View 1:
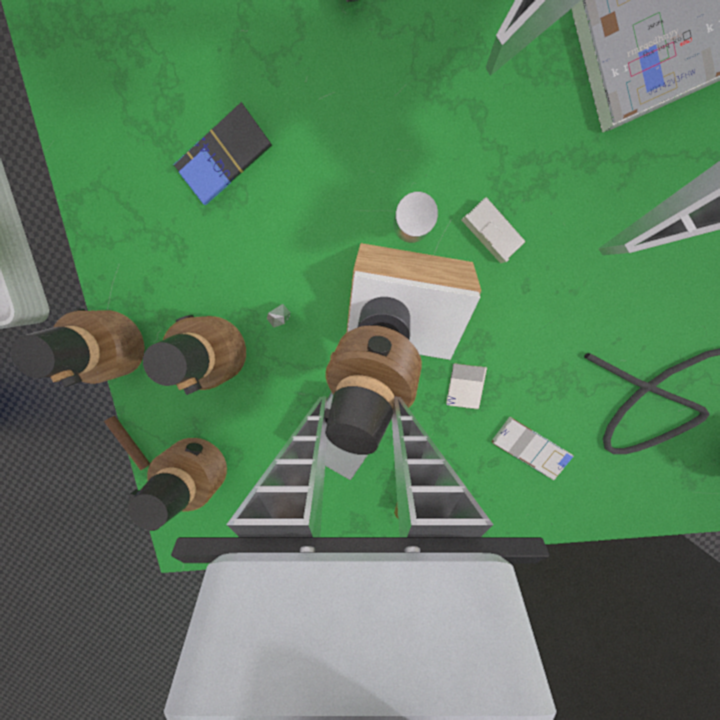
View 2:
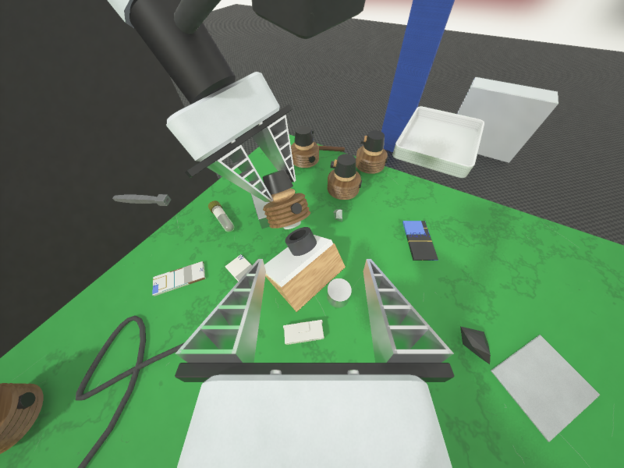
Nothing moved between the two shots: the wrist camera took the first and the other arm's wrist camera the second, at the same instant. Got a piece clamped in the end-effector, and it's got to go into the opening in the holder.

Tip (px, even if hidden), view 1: (381, 350)
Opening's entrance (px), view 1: (383, 335)
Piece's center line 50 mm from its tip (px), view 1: (357, 420)
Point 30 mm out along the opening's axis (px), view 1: (379, 371)
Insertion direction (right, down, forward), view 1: [0.12, -0.70, 0.70]
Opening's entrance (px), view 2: (297, 234)
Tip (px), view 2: (292, 225)
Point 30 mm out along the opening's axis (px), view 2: (285, 213)
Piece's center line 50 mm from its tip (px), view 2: (277, 183)
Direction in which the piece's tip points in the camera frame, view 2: [0.29, 0.89, 0.35]
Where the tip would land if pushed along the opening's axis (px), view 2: (297, 234)
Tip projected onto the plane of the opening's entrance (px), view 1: (383, 335)

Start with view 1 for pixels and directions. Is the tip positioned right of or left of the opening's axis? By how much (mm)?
Right, 0.1 mm

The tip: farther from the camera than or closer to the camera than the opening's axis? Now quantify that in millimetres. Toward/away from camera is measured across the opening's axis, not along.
0.0 mm

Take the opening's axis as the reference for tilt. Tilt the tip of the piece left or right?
Left

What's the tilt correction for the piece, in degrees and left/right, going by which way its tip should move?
9° left
